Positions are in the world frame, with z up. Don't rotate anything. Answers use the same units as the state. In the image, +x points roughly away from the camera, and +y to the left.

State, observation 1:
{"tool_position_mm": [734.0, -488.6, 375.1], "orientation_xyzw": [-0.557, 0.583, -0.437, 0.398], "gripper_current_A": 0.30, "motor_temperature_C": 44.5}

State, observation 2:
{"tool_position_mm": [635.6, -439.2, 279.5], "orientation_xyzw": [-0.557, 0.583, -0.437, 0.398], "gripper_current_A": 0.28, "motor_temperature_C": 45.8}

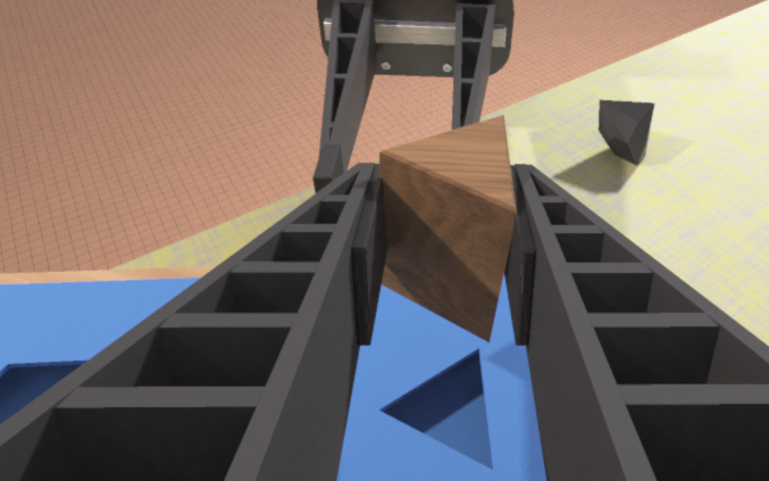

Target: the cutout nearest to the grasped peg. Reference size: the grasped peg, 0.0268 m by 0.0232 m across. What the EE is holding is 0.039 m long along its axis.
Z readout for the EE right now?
279.5 mm

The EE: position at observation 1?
[734.0, -488.6, 375.1]

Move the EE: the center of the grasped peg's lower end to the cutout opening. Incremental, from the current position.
[-14.8, 0.2, -23.6]
